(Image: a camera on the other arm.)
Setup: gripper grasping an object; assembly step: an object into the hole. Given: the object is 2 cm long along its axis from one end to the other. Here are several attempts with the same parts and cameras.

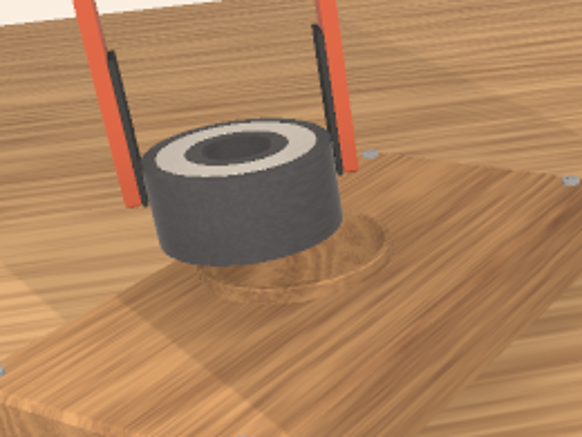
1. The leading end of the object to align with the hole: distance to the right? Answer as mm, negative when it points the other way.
9.3
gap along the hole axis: 6.1 mm

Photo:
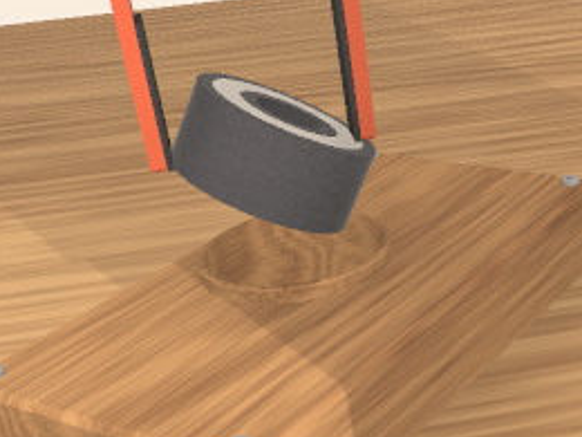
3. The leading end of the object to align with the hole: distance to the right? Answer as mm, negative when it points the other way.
5.9
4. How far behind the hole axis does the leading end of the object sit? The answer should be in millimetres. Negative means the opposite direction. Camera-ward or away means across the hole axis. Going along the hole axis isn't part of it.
3.3
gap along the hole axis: 14.3 mm

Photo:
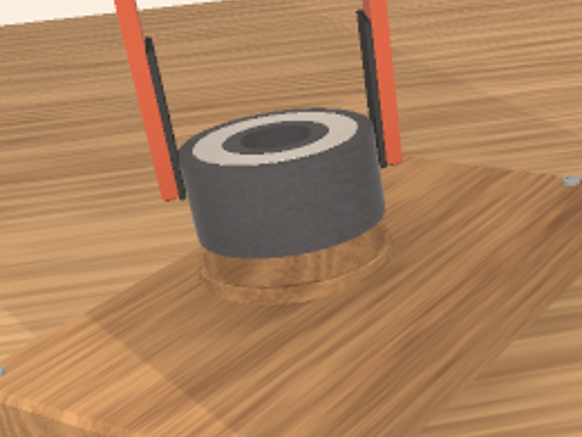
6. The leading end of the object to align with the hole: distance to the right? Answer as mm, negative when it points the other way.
-0.6
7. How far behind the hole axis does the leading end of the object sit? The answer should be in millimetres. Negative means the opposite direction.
-8.8
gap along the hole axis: 10.3 mm

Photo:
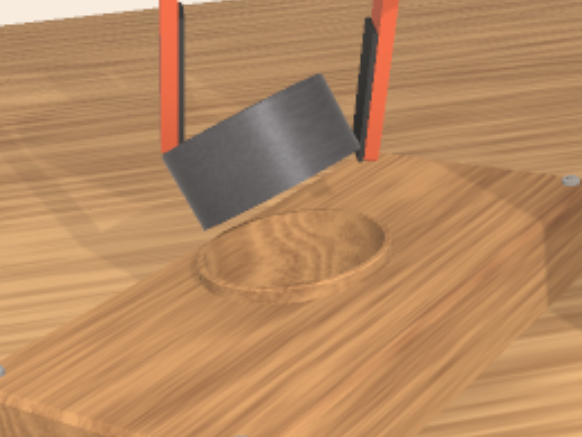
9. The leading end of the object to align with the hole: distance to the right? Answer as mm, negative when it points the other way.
0.4
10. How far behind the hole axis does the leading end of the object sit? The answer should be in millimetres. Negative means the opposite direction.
11.5
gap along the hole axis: 11.0 mm

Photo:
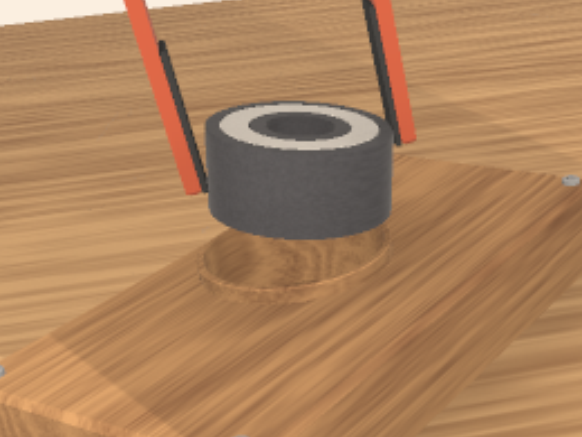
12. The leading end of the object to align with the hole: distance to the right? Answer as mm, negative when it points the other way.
-3.2
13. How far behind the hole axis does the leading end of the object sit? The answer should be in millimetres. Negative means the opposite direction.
3.7
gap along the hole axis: 8.6 mm

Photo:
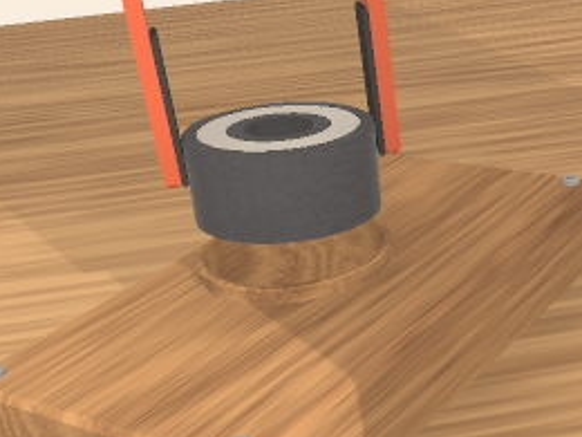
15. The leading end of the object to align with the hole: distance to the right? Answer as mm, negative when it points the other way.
-0.3
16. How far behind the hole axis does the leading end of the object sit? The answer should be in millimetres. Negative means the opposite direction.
-2.4
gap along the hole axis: 10.6 mm

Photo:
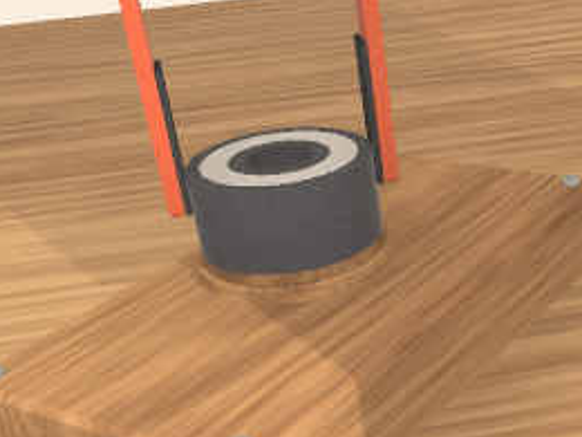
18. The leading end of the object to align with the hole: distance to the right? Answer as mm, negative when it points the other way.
0.0
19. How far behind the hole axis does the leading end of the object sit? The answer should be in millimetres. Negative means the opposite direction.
0.0
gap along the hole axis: 2.8 mm

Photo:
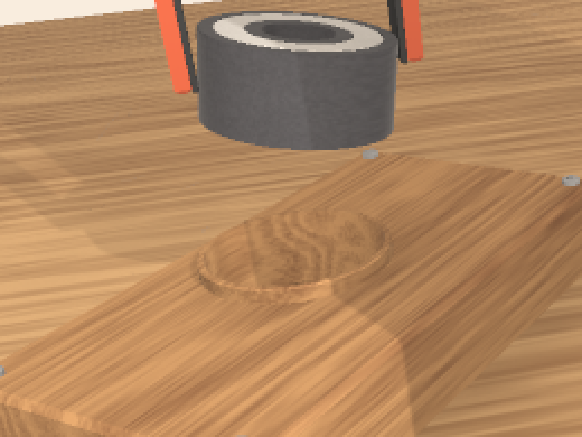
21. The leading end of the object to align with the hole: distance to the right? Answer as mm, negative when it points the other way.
-5.7
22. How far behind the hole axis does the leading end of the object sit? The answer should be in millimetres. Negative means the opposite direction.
-2.5
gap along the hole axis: 31.8 mm
